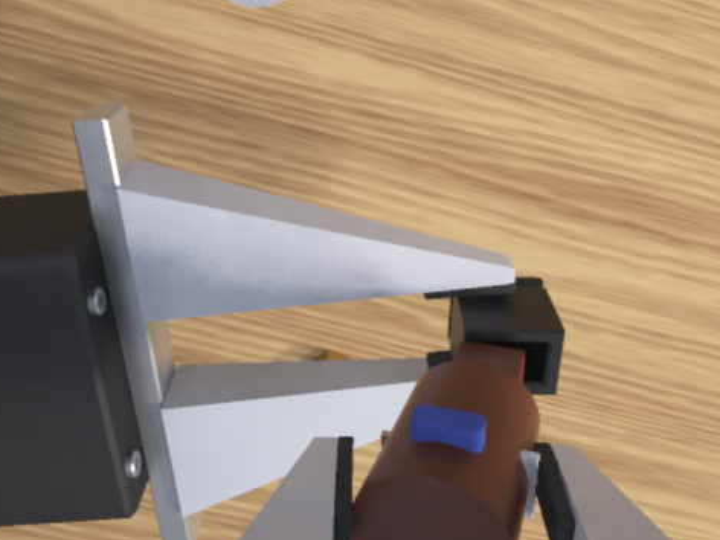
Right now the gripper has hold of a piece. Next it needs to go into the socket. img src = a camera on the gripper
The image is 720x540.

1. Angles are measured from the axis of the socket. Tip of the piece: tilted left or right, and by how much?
Right by 17°
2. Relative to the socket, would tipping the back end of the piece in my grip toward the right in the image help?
Yes
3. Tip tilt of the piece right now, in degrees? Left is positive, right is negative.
-17°
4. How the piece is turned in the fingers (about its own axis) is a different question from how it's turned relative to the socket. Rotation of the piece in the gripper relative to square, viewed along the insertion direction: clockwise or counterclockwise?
Counterclockwise
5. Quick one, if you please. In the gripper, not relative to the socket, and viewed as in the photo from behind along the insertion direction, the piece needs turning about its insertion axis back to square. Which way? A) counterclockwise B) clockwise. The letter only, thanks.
B
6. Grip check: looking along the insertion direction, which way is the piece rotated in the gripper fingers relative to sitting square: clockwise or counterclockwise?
Counterclockwise
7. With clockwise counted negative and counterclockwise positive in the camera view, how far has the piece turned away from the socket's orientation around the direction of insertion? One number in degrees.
+3°
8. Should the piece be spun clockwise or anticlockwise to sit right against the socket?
clockwise
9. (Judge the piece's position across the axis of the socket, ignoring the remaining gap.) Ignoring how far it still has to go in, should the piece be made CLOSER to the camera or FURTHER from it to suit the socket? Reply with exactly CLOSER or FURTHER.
FURTHER
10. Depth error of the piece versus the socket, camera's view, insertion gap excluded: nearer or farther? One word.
nearer
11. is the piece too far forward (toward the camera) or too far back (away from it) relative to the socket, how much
too far forward, 2.6 mm
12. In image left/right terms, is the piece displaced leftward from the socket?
Yes
